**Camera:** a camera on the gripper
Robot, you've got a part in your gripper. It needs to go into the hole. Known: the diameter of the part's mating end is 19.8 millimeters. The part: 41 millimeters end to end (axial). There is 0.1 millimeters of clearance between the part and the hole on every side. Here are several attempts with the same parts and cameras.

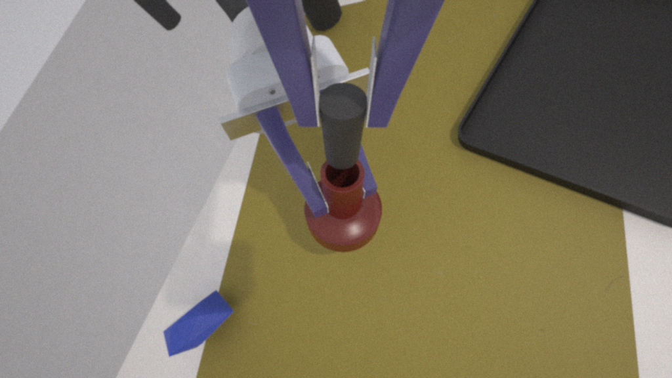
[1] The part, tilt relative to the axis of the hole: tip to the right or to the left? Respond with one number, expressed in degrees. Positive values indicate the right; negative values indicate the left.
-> -1
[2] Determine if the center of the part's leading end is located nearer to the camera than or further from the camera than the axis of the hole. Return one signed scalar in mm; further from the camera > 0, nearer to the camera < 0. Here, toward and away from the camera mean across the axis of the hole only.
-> 5.2

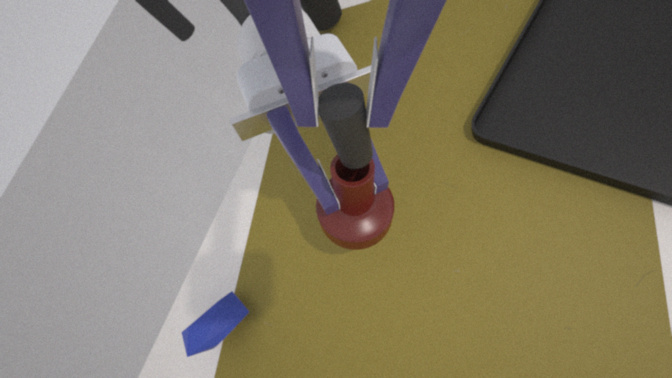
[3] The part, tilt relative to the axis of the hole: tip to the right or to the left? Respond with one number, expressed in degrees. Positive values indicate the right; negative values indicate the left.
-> 9
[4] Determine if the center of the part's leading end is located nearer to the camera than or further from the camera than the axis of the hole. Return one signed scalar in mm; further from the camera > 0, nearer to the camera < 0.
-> 2.7

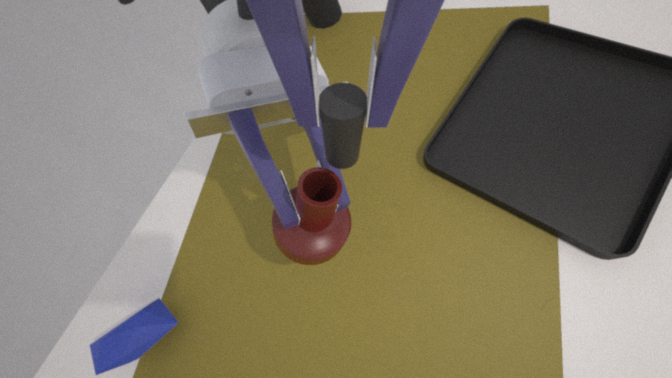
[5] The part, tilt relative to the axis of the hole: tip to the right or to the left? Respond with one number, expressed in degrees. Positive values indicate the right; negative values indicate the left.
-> 9
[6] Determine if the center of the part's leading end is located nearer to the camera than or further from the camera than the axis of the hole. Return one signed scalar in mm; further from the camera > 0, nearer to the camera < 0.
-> 15.6

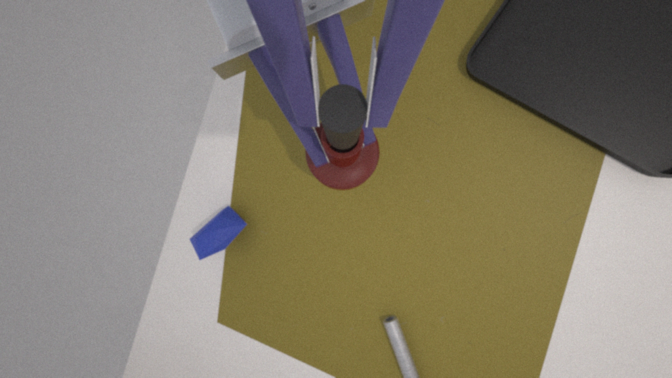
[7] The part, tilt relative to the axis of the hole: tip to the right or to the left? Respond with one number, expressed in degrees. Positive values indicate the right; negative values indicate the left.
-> 0
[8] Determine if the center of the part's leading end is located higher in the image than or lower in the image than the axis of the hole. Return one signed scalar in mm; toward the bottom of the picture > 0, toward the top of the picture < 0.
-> 0.0

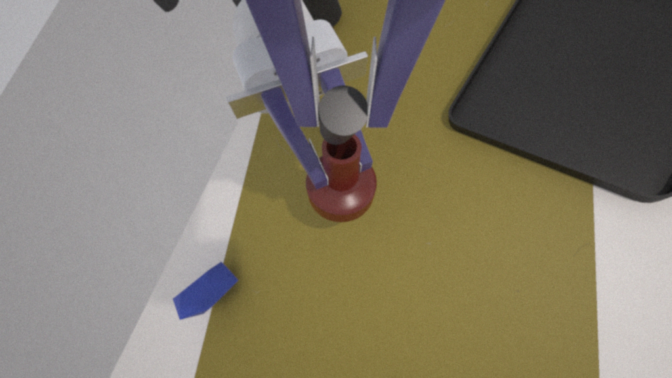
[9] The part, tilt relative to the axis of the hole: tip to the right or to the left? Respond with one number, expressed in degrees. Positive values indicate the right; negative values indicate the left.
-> -5
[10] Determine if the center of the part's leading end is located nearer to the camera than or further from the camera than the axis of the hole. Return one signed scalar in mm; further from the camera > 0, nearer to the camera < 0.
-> -3.2
